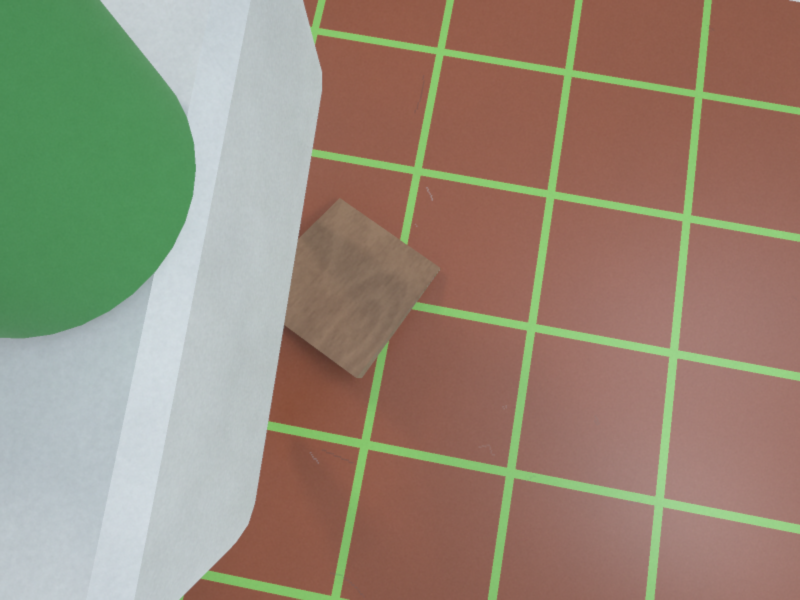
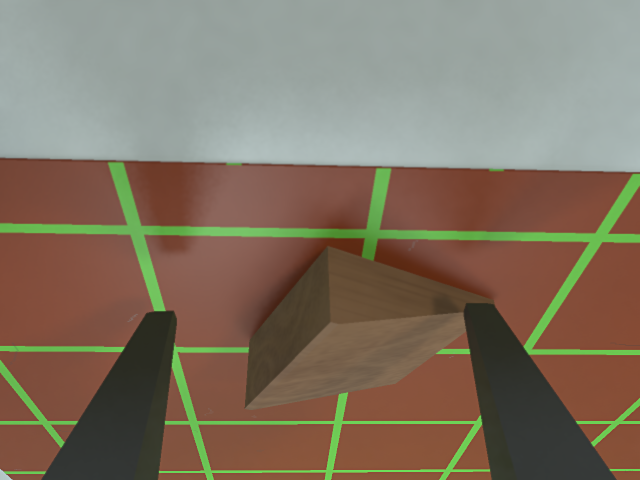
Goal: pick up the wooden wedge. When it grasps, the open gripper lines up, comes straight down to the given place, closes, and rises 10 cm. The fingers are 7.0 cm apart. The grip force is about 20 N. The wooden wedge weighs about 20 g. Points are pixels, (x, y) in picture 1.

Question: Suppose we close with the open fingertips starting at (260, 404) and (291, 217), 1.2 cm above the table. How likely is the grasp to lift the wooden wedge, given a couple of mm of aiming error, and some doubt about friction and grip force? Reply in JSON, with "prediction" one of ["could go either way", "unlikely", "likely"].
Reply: {"prediction": "unlikely"}
